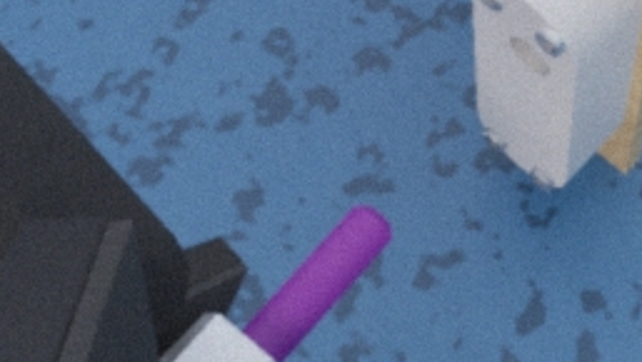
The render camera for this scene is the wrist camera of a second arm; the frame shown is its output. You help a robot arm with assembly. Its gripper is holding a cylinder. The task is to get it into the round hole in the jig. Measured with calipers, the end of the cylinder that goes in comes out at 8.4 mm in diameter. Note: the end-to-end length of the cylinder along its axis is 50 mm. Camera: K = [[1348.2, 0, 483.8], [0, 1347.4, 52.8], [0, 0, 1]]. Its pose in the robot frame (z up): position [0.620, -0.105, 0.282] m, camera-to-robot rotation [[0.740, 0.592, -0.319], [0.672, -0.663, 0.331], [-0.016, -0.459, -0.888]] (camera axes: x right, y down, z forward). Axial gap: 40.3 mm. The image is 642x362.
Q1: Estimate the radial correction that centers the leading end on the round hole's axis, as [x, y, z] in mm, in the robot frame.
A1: [-1.9, 0.0, -2.6]
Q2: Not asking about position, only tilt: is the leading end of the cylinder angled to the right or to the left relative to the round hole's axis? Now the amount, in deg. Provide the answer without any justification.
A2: 3° left
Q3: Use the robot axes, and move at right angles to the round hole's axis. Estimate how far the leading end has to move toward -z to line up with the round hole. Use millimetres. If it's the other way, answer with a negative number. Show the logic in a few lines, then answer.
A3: Move to the right ≈ -1.0 mm, along [0.95, 0.00, -0.31]
Move away from the viewer ≈ 3.0 mm, along [-0.31, 0.00, -0.95]
z: -1.0 × -0.31 + 3.0 × -0.95 = -2.5 mm
Answer: 2.5
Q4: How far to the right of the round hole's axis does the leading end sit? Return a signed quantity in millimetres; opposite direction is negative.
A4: 1.0
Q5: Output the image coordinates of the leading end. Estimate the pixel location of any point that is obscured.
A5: [378, 216]
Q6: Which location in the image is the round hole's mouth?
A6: [529, 56]
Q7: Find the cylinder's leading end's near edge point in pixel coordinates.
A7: [381, 214]
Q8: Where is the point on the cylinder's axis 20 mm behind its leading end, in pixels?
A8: [297, 307]
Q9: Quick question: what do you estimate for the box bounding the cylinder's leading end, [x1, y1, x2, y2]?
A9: [366, 205, 391, 228]
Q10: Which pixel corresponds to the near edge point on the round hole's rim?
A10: [536, 50]
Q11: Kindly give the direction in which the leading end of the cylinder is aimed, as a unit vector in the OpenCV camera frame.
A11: [0.63, -0.69, 0.35]
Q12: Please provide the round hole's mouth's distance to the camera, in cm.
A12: 24.1 cm
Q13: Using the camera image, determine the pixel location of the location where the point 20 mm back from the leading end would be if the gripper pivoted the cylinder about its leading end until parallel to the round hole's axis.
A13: [292, 303]
